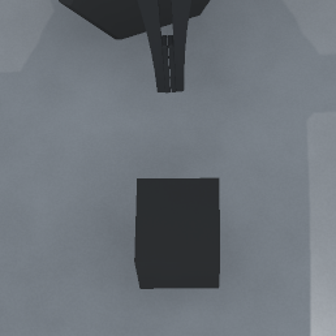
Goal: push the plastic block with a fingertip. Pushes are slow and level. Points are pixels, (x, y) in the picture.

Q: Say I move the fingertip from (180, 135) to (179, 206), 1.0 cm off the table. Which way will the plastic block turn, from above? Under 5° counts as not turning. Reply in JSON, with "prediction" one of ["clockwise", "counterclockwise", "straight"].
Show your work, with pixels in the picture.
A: In the picture, it goes mostly down.
The center of mass is at (178, 234). Projected to the push's height, it's at (179, 238).
The push's line passes through the center of mass.
Pushing down, through the center of mass, slides it with almost no turn.
Answer: {"prediction": "straight"}
